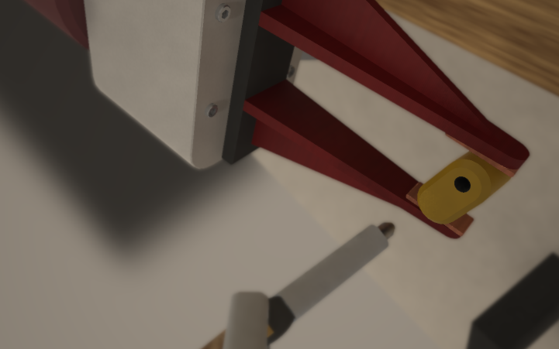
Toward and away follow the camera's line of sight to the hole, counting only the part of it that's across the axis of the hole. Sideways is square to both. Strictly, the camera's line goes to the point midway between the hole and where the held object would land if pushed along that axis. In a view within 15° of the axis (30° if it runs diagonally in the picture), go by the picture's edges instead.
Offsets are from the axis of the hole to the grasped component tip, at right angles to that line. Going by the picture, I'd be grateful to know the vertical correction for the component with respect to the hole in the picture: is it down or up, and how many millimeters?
Down, 1.8 mm
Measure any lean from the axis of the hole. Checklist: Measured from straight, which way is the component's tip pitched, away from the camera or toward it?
The tip is pitched 6° toward the camera.
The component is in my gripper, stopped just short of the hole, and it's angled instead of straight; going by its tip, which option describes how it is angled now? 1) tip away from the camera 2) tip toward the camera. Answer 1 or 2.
2
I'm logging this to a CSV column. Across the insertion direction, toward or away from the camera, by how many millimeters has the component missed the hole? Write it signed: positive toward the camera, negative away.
-1.7
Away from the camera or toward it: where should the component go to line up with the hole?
Toward it
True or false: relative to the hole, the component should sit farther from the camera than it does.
False
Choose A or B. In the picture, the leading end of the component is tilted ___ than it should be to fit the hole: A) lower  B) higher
B
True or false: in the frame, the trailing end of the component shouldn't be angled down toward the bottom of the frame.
True
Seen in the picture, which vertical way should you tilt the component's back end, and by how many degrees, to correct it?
Up, 2°
